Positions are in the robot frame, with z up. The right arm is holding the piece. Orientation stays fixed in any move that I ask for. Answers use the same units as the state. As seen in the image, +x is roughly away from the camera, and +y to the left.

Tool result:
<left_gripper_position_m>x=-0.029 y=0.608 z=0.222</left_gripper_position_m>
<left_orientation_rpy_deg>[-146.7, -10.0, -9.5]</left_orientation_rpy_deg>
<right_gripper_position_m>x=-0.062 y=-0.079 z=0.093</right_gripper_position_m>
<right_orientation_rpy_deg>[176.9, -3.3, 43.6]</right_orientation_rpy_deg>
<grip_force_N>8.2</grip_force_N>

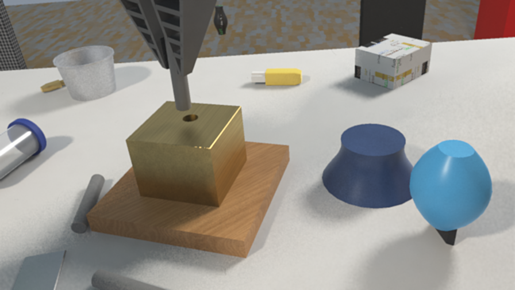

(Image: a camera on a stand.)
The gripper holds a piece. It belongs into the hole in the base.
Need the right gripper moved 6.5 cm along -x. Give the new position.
x=-0.127 y=-0.079 z=0.093
